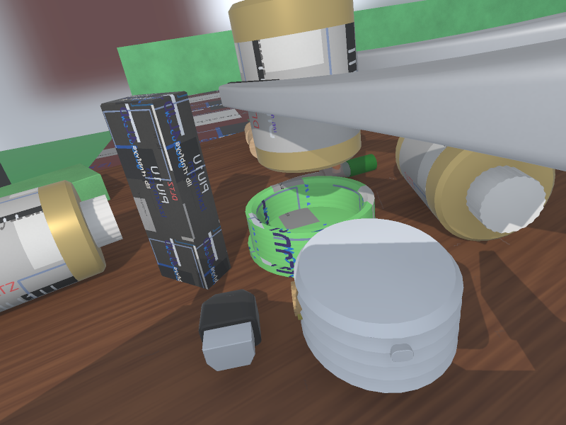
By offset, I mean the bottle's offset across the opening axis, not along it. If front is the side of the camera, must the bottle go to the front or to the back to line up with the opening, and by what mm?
To the front, 5 mm.
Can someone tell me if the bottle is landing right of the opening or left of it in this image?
It's landing right of it.
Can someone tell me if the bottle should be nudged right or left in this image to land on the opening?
It should be nudged left.
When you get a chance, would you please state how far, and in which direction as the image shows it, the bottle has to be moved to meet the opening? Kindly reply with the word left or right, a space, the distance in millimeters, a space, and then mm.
left 3 mm
